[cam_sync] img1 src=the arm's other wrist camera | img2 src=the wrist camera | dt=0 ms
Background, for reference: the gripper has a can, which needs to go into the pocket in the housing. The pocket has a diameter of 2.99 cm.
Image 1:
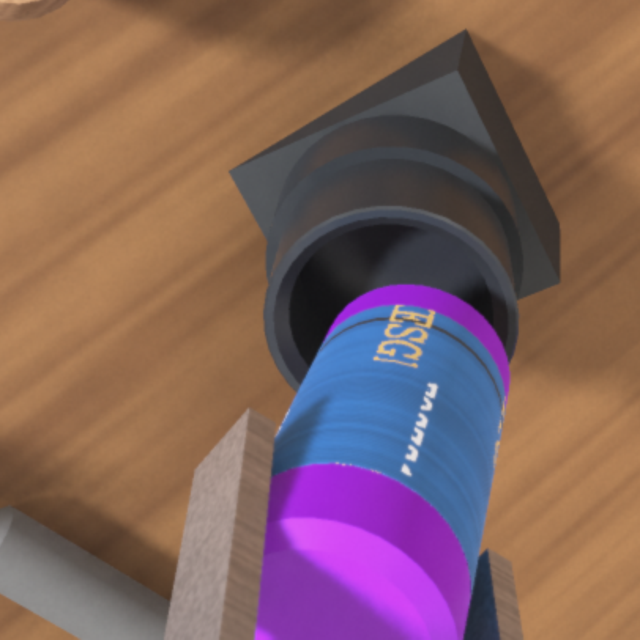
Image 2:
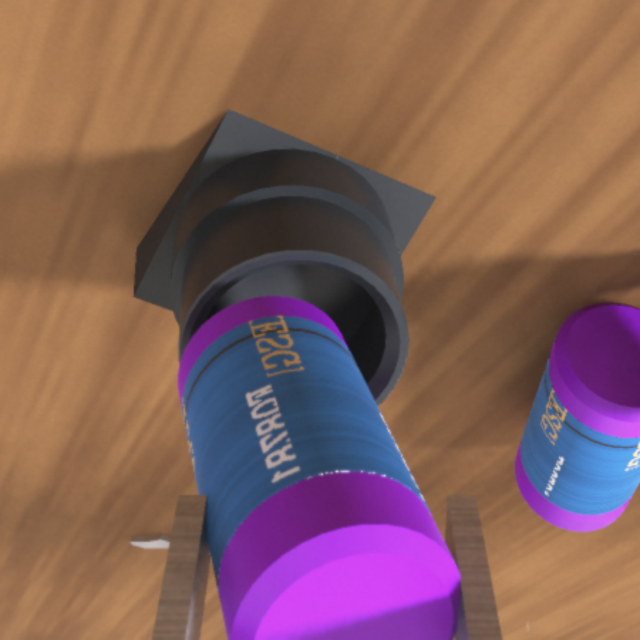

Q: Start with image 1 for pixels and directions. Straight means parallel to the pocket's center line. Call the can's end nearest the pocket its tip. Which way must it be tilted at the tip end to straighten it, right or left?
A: left
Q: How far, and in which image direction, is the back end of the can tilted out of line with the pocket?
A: 9.5° to the left
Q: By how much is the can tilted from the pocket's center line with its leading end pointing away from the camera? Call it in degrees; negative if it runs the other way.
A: 1.5
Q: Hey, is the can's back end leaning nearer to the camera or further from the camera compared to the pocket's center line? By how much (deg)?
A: Nearer, 1.5 degrees
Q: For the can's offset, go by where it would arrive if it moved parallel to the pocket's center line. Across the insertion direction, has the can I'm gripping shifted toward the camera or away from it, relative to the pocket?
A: It has shifted away from the camera.
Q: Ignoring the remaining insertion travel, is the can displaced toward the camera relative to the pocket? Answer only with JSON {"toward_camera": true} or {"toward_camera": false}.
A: {"toward_camera": false}
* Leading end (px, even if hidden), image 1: [417, 363]
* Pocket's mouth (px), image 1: [390, 324]
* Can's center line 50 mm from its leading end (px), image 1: [333, 611]
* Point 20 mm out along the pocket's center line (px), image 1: [385, 403]
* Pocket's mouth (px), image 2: [295, 351]
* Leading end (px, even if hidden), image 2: [261, 365]
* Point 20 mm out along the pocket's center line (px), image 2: [304, 435]
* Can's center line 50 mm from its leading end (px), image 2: [343, 604]
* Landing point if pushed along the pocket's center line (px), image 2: [260, 350]
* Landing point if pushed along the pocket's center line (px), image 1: [417, 348]
